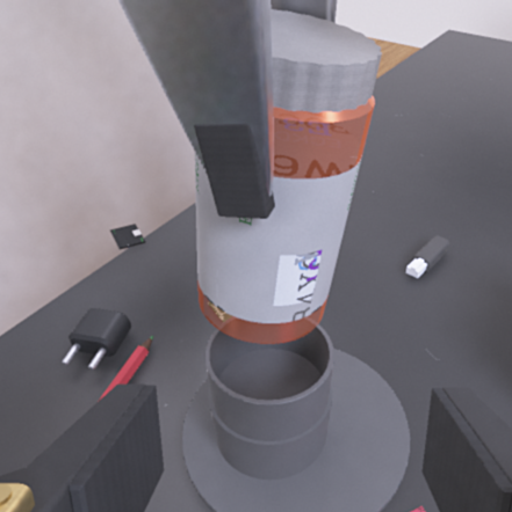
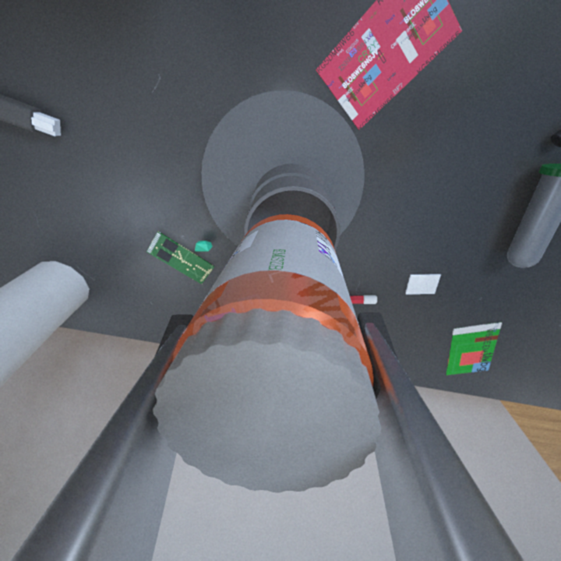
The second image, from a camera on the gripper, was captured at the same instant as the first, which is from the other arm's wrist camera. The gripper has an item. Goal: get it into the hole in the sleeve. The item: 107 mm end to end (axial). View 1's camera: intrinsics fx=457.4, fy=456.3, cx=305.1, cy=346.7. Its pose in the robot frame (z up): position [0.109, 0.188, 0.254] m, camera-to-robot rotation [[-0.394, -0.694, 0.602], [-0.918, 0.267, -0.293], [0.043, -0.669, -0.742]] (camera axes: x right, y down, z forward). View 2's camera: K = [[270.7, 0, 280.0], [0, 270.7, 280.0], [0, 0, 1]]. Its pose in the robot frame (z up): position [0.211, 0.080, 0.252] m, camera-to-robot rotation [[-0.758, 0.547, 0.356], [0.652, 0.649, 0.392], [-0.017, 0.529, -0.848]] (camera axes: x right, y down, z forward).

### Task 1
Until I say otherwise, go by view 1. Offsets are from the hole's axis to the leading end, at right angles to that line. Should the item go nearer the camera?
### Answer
Yes
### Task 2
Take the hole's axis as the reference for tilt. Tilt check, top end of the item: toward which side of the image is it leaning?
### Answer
Right
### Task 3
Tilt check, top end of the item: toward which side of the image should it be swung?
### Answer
Left
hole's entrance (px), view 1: (270, 351)
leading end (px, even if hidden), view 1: (262, 301)
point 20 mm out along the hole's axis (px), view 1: (269, 323)
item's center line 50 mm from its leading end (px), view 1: (272, 204)
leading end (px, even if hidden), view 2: (286, 262)
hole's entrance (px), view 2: (291, 236)
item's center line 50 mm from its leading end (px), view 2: (280, 306)
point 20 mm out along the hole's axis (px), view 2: (292, 248)
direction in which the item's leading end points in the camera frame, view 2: [0.07, -0.44, 0.89]
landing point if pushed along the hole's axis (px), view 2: (286, 242)
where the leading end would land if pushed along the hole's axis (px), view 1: (263, 343)
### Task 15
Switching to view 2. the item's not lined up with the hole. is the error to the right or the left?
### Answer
to the left
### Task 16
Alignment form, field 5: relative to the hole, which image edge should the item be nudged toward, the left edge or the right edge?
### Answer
Right edge
